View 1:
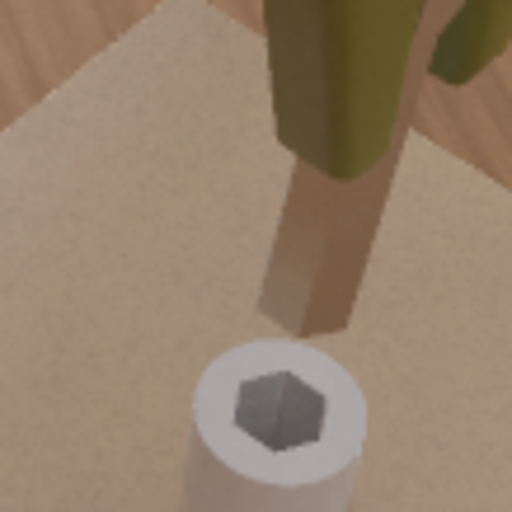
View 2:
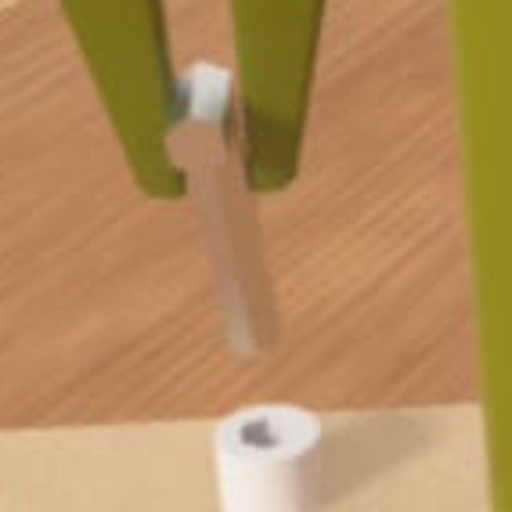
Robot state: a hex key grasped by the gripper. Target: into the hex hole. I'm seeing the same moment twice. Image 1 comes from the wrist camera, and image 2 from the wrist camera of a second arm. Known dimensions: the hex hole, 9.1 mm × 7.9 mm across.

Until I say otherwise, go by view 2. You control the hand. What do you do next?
Tilt the hex key's tail end 6 deg to the right, pivoting on its bottom. Then guide it straight in.
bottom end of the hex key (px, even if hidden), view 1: (303, 304)
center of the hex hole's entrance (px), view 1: (280, 410)
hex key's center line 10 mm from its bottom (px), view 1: (327, 221)
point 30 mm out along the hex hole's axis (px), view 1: (325, 190)
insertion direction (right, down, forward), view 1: [-0.06, 0.69, 0.72]
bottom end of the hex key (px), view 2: (257, 342)
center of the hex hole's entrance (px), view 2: (267, 432)
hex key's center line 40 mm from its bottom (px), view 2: (199, 86)
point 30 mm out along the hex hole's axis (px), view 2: (249, 251)
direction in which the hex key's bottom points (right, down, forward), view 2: [0.19, 0.83, 0.53]
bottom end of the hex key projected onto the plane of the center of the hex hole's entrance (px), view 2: (266, 432)
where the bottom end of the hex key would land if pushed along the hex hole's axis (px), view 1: (281, 410)
